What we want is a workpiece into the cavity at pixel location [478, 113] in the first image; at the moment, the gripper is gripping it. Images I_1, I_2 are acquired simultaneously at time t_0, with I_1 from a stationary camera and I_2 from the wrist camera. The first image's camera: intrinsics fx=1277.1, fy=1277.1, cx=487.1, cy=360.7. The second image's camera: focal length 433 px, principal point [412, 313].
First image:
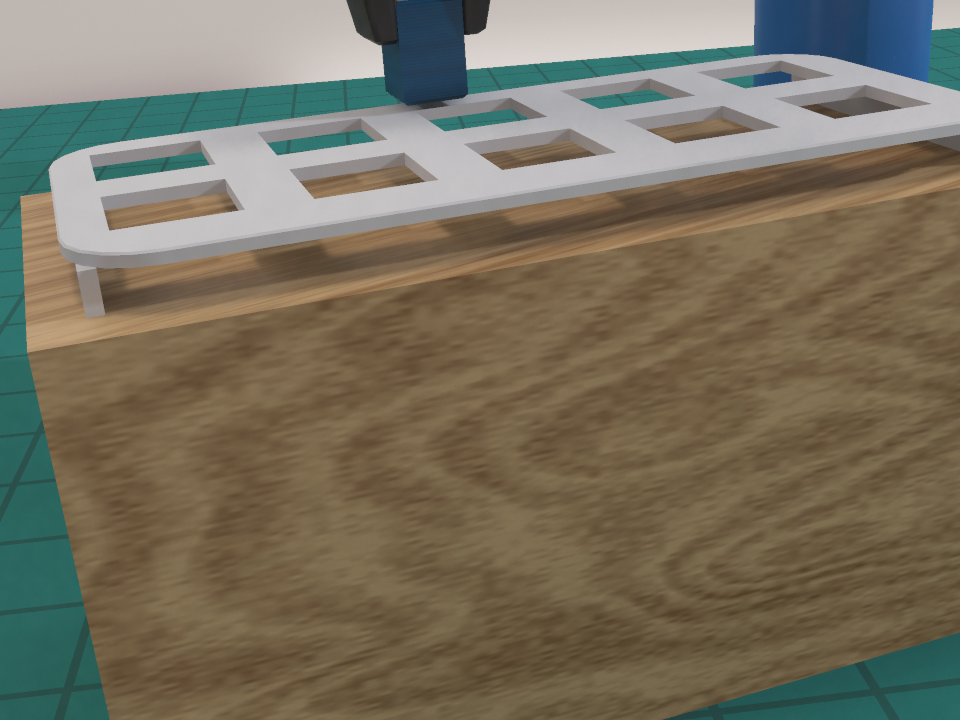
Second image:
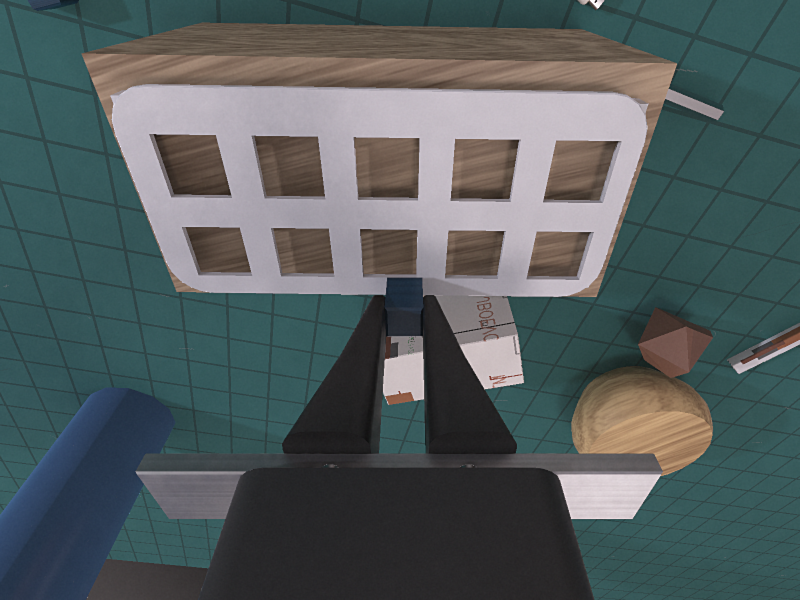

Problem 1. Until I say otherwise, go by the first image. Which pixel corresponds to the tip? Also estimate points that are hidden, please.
[426, 96]

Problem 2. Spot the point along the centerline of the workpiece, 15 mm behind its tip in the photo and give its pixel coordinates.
[421, 28]

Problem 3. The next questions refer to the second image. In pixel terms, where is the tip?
[404, 290]

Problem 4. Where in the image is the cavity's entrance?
[389, 254]

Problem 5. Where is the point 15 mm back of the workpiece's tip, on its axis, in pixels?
[404, 312]

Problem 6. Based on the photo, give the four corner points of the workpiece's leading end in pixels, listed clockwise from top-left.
[389, 278], [420, 278], [419, 302], [390, 302]

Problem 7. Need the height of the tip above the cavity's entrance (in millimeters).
1.4 mm

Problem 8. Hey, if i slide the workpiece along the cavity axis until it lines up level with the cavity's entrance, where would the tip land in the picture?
[405, 288]

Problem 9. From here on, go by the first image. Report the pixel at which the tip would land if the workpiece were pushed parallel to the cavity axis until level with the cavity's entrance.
[427, 103]

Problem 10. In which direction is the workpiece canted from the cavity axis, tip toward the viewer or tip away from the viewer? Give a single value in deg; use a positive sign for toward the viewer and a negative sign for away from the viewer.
0

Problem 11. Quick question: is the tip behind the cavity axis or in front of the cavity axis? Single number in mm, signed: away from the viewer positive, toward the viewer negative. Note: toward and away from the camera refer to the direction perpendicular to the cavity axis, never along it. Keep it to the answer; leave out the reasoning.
+14.2

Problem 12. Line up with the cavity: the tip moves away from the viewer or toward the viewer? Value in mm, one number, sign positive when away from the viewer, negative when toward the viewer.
-14.2

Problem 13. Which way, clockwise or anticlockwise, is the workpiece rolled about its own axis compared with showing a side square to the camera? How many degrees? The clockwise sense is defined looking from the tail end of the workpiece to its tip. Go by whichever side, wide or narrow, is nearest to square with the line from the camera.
Anticlockwise, 17 degrees
